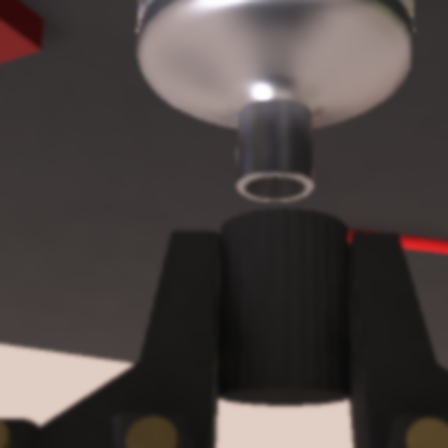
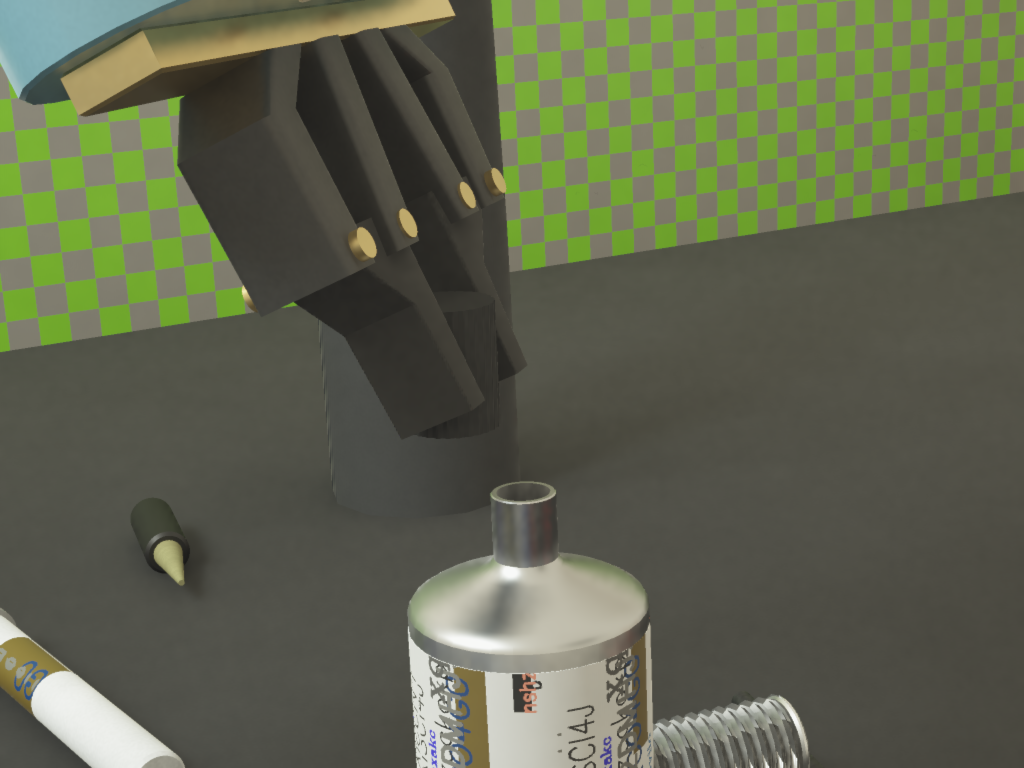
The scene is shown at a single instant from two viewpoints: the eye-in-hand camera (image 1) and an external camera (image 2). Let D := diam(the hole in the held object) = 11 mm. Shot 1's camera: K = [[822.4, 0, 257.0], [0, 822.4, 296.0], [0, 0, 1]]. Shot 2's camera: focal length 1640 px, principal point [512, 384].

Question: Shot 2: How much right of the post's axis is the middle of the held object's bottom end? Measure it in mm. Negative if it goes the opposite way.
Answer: -10.5

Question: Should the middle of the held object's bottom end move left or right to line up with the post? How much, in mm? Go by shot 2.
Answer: 10.5 mm right

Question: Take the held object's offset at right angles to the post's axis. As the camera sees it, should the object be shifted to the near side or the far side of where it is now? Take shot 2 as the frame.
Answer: the near side

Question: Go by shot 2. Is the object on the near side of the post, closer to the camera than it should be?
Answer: No
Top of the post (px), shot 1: [275, 188]
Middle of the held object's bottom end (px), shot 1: [283, 230]
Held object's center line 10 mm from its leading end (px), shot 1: [284, 312]
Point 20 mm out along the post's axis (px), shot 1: [275, 333]
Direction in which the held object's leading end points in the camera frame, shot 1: [0.01, -0.97, 0.26]
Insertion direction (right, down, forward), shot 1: [0.01, -0.97, 0.26]
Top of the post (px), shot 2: [523, 491]
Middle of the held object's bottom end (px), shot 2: [452, 424]
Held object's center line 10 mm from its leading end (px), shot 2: [449, 363]
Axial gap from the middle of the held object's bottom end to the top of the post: 10.1 mm
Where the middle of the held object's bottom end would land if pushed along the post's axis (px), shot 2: [456, 485]
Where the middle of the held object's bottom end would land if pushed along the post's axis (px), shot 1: [283, 151]
